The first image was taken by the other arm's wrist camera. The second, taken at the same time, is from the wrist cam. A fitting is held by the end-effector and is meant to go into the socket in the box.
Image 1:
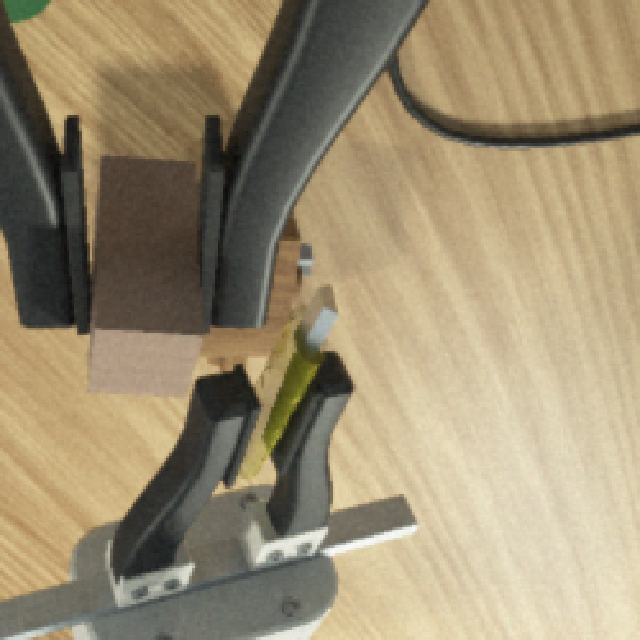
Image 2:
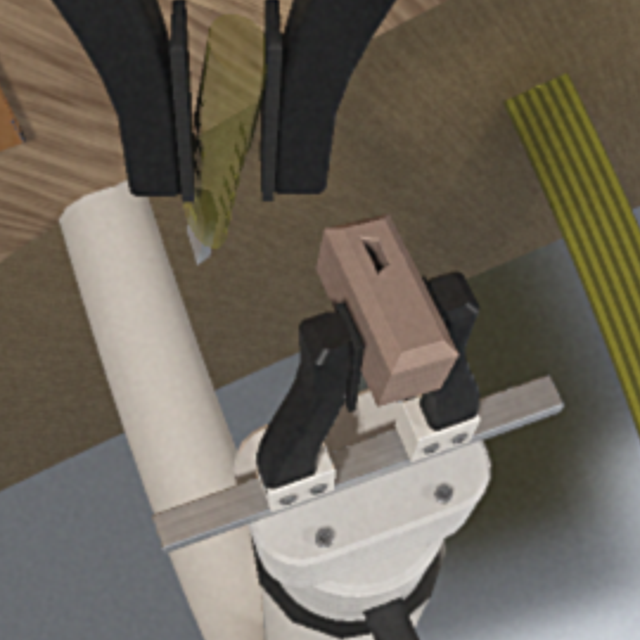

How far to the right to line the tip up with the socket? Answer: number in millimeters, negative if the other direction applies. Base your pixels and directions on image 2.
+30
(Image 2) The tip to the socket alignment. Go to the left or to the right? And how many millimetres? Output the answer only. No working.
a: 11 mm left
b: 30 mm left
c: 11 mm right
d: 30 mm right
d
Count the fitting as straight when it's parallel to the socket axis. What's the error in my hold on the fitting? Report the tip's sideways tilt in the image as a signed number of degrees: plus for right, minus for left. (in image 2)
-6°
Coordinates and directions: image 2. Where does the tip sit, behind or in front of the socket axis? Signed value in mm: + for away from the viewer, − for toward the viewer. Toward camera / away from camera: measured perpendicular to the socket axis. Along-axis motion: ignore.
-9
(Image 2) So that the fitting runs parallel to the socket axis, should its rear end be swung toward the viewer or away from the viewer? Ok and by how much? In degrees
0°
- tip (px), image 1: (328, 297)
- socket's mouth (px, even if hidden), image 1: (137, 279)
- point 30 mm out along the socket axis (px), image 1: (118, 393)
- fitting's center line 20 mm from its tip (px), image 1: (287, 371)
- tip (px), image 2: (198, 247)
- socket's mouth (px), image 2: (376, 252)
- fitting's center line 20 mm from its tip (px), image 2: (213, 174)
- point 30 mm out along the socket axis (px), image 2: (410, 143)
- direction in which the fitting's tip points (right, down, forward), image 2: [-0.16, 0.30, 0.94]
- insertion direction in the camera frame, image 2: [-0.05, 0.32, 0.95]
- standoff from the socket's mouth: 7 mm
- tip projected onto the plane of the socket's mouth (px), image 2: (199, 269)
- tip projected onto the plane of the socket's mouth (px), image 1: (340, 270)
